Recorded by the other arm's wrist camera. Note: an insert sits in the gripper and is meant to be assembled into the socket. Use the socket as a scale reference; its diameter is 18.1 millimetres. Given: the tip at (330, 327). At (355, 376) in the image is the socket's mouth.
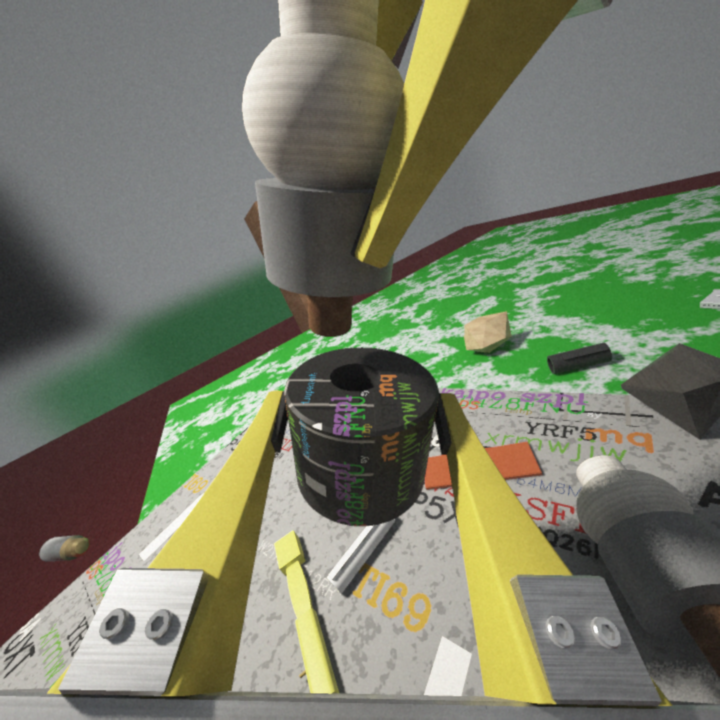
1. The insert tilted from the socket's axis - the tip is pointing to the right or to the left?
Left

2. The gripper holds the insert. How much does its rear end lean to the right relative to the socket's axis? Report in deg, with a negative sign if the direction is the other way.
+2.2

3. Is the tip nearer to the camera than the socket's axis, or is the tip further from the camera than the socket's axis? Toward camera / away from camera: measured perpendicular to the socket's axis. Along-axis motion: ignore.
Further

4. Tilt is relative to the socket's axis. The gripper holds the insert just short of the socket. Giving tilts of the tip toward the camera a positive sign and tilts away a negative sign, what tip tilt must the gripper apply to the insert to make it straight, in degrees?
+4.9°

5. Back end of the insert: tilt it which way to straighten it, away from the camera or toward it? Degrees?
Away from the camera, 4.9°
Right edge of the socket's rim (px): (380, 375)
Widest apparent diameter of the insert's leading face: 40 px
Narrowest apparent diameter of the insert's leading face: 19 px
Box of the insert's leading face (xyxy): [310, 317, 350, 337]
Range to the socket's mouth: 10.7 cm
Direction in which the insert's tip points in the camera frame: [-0.05, 0.82, 0.56]
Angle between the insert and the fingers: 22.4°
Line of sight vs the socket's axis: 57.2°
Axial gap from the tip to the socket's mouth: 12.6 mm
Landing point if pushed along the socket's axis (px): (331, 356)
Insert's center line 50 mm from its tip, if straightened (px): (323, 169)
